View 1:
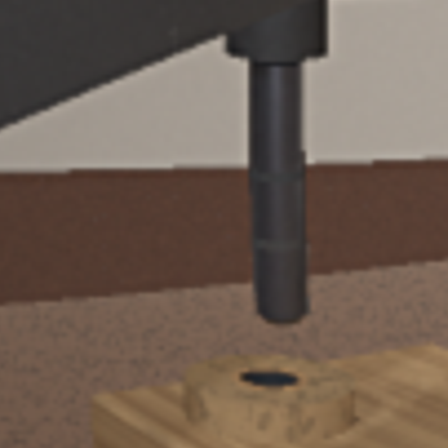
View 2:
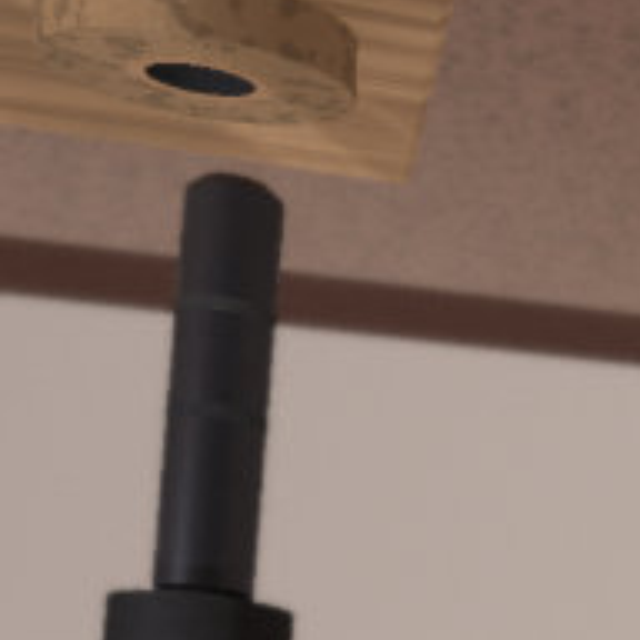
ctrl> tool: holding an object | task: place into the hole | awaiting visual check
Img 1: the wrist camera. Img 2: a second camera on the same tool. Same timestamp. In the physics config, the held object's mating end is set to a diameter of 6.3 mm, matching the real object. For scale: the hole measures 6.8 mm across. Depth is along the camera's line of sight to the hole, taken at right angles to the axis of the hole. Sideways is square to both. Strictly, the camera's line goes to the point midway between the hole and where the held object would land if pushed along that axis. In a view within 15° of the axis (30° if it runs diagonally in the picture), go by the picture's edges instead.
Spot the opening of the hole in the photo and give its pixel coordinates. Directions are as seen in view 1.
[269, 378]
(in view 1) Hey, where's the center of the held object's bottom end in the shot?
[282, 318]
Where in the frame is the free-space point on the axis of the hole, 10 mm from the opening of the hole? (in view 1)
[269, 290]
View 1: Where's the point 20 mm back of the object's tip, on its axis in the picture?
[276, 144]
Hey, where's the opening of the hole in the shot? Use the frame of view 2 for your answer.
[200, 79]
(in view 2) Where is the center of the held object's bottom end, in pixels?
[236, 185]
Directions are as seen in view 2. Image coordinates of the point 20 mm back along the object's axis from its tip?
[213, 464]
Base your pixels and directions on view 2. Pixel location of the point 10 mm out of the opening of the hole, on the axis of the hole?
[197, 227]
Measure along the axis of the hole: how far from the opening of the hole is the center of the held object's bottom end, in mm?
6 mm
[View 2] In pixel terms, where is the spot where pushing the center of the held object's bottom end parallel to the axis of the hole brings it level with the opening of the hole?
[238, 99]
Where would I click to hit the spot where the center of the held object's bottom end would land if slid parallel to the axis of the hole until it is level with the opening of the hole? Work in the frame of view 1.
[282, 369]
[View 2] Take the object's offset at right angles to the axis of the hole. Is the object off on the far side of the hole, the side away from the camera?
Yes
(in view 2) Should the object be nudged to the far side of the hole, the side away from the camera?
No
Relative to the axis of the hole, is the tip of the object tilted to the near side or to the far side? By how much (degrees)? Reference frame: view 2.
6° to the far side
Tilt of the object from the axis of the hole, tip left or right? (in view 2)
right
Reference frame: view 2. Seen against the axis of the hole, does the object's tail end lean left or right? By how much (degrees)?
3° left
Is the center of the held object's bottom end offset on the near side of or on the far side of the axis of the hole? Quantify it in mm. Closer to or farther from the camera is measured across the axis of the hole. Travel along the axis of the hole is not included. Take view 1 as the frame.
4 mm to the far side
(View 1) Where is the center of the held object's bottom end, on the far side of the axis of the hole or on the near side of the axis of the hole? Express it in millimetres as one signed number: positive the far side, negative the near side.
4
